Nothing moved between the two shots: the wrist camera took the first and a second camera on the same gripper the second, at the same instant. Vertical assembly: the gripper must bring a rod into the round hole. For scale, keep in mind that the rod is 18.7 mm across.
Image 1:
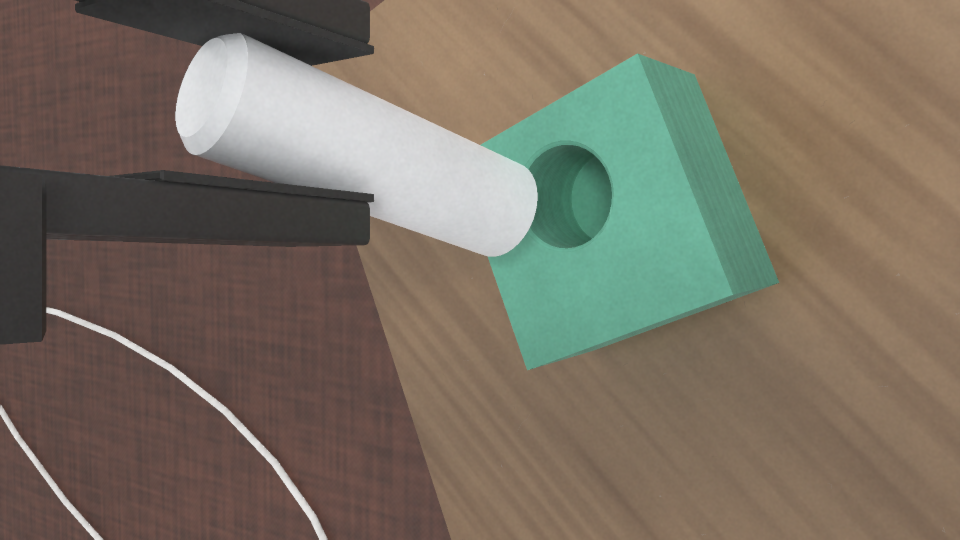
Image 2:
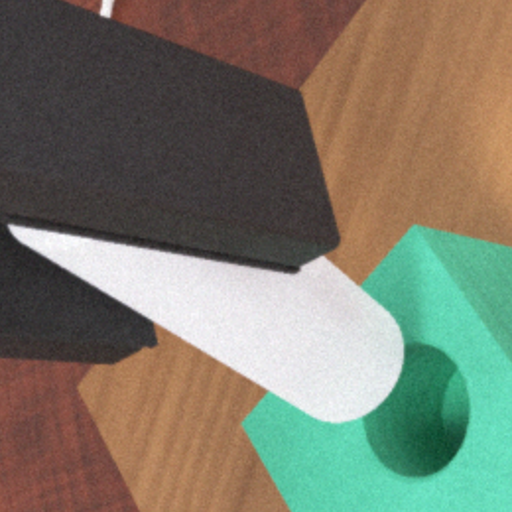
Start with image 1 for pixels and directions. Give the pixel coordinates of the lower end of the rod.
(507, 212)
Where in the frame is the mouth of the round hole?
(563, 196)
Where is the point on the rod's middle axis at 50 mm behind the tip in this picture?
(284, 121)
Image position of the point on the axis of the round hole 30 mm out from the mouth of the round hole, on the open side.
(474, 194)
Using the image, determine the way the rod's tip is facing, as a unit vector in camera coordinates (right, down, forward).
[0.71, 0.23, 0.67]
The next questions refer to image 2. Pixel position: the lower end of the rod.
(350, 364)
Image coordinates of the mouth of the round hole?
(411, 410)
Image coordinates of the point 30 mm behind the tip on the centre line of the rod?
(242, 286)
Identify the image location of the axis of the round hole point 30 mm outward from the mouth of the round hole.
(268, 406)
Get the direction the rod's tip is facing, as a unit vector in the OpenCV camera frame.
[0.40, 0.27, 0.87]
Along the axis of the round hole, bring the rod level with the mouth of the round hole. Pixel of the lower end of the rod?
(384, 367)
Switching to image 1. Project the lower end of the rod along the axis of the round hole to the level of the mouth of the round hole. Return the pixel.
(529, 212)
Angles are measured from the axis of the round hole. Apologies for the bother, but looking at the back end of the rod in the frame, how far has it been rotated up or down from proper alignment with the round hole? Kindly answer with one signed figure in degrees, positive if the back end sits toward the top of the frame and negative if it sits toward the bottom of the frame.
+16.0°
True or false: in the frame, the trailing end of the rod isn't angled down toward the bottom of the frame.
True
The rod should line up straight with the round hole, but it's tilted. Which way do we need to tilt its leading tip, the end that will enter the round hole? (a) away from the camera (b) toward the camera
a
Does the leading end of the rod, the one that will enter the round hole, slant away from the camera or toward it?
toward
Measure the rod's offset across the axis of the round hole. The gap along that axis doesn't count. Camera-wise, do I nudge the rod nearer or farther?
nearer
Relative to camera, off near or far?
Far
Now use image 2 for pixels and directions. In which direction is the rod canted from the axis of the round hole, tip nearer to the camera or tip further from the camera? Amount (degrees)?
further, 11.8°
